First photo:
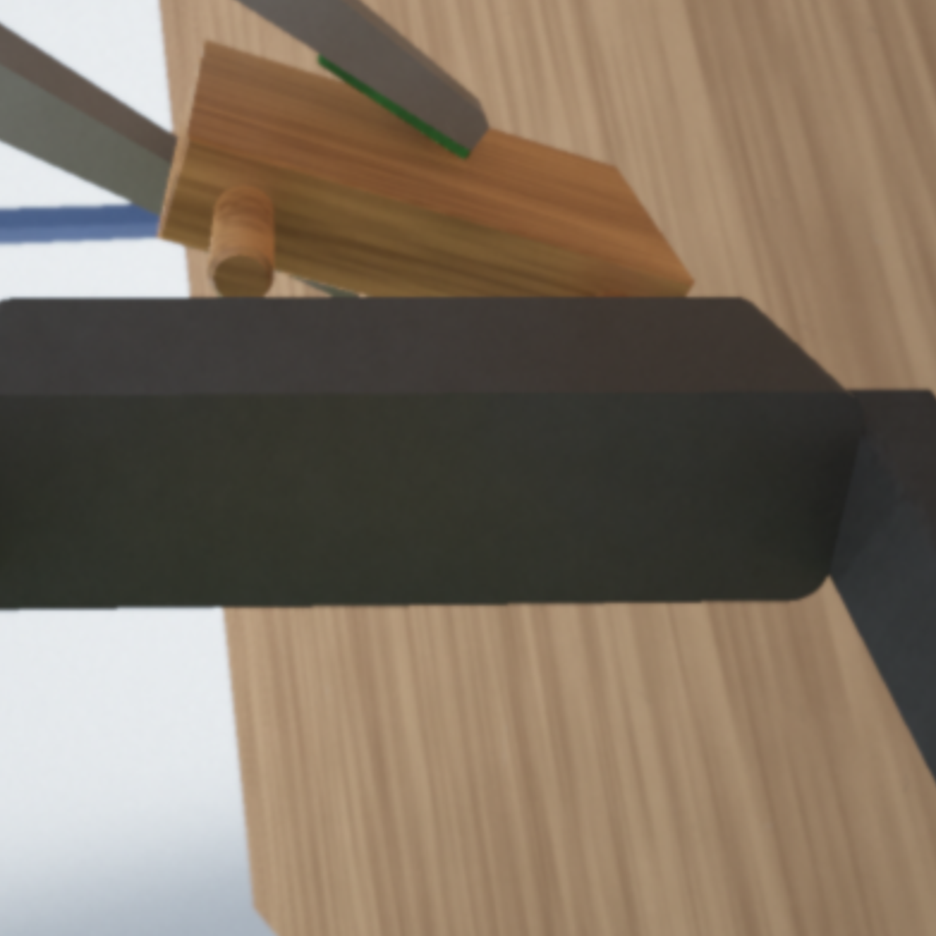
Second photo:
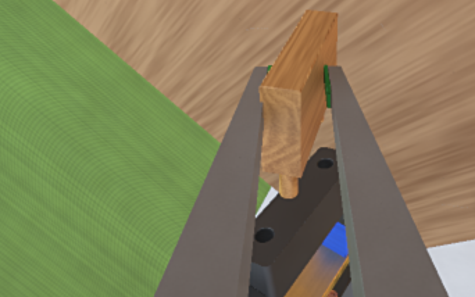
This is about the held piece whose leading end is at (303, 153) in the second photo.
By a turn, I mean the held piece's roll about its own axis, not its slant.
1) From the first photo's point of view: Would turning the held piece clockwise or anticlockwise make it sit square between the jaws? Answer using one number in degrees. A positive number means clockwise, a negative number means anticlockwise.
15
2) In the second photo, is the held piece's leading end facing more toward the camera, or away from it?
away
